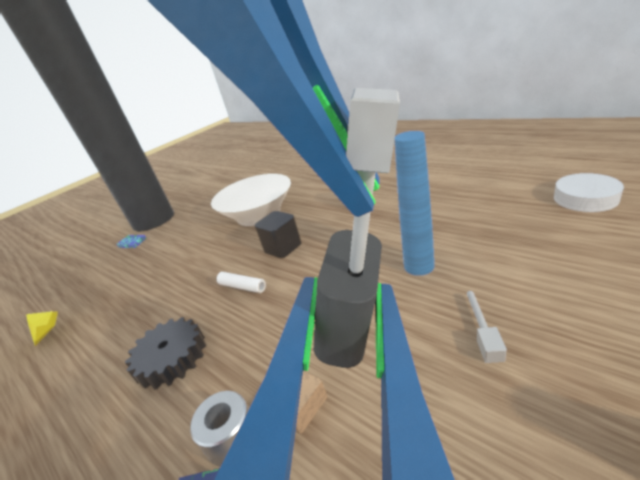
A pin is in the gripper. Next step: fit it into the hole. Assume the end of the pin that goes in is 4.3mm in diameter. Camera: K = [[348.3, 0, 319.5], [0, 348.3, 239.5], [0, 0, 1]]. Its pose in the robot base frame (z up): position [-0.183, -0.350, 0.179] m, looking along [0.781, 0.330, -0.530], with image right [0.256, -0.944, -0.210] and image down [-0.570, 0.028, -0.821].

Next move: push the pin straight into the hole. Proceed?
Yes. It's lined up and straight, so slide it straight in.
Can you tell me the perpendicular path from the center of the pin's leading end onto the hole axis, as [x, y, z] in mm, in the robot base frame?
[0.0, 0.1, 0.0]
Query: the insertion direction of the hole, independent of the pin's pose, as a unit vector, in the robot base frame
[0.00, 0.27, -0.96]
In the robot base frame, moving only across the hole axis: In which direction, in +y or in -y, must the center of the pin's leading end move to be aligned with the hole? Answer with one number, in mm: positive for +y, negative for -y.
0.1
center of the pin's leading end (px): [355, 271]
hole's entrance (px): [355, 271]
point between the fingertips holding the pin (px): [369, 199]
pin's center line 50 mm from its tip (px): [374, 104]
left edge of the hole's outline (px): [347, 270]
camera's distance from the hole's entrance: 10.9 cm
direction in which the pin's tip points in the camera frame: [-0.02, 0.81, 0.59]
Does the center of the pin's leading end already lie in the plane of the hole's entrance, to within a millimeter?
yes
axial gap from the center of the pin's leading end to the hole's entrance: 0.2 mm
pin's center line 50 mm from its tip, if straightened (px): [380, 105]
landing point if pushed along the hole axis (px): [355, 271]
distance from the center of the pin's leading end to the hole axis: 0.1 mm
